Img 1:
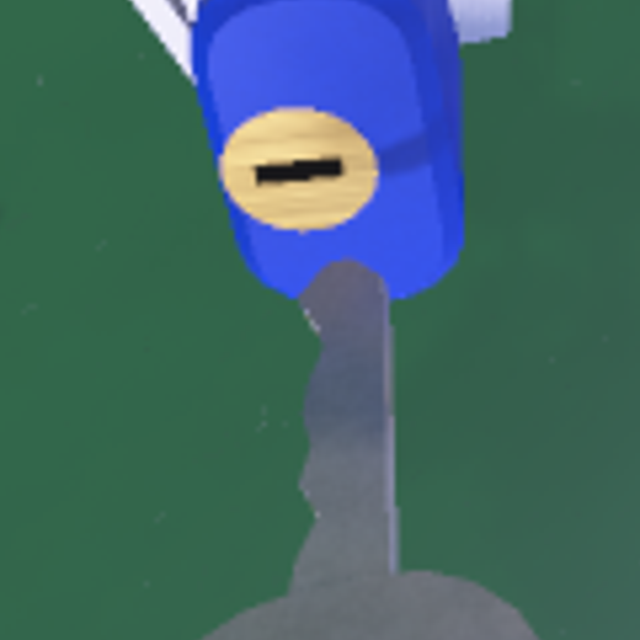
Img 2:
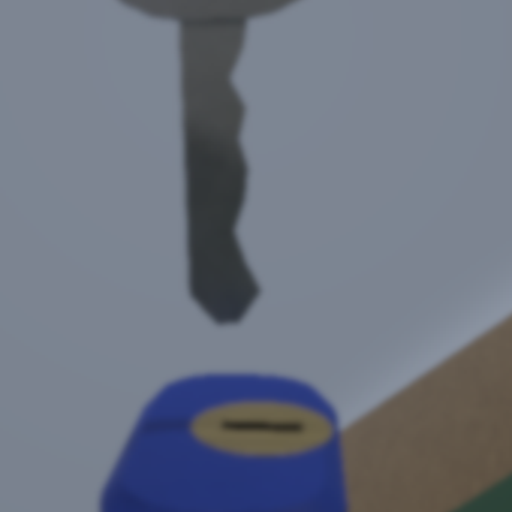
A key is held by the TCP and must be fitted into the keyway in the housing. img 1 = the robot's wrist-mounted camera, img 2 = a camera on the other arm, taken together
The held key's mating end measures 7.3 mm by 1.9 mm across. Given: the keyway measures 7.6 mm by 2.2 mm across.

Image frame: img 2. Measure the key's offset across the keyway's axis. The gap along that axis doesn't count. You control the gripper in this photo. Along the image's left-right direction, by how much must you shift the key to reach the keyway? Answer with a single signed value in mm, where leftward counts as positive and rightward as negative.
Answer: -3.4 mm
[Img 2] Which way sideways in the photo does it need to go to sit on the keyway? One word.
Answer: right
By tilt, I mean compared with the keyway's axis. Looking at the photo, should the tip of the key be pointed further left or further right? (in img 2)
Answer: It should be pointed further left.
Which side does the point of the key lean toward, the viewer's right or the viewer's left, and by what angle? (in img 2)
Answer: The viewer's right, 3°
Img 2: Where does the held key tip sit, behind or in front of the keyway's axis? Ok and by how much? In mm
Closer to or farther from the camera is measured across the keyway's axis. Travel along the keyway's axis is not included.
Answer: Behind, 3.5 mm
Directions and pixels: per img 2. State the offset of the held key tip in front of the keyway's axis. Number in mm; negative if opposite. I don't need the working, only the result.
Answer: -3.5
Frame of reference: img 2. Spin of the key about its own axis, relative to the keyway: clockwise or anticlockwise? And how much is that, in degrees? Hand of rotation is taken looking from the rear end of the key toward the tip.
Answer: Anticlockwise, 9 degrees
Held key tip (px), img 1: (342, 269)
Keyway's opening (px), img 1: (299, 170)
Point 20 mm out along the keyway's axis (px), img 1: (278, 348)
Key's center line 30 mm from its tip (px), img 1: (339, 599)
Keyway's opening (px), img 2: (262, 427)
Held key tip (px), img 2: (227, 321)
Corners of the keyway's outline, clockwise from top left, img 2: (222, 421), (302, 424), (302, 433), (220, 430)
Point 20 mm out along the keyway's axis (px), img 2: (262, 212)
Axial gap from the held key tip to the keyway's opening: 8.8 mm
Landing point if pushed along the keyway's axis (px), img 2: (226, 413)
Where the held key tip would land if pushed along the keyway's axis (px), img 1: (347, 196)
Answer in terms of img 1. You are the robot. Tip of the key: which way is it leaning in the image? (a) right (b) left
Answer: b
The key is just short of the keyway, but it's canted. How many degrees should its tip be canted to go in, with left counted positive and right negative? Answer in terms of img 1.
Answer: -3°
